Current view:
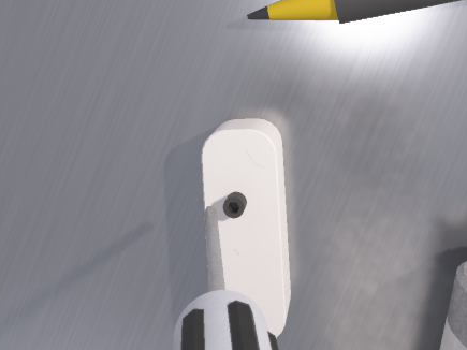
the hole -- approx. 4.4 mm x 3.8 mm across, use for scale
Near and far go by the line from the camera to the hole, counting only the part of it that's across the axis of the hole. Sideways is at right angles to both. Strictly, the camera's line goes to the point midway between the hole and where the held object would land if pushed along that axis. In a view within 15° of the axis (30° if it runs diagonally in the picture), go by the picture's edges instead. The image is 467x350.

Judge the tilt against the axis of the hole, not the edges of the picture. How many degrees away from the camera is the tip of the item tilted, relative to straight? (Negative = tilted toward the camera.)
8°
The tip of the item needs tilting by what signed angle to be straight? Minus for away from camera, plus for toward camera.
+8°
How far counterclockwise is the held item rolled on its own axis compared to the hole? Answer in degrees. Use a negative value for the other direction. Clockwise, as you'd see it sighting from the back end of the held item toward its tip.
-2
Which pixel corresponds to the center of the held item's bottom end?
(210, 210)
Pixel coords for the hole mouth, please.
(233, 207)
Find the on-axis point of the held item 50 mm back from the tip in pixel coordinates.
(215, 269)
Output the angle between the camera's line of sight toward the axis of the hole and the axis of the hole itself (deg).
21°
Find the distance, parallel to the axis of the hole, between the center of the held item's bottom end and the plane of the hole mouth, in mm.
5.2 mm
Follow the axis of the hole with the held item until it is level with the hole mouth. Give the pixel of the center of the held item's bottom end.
(213, 205)
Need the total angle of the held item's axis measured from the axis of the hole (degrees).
14°
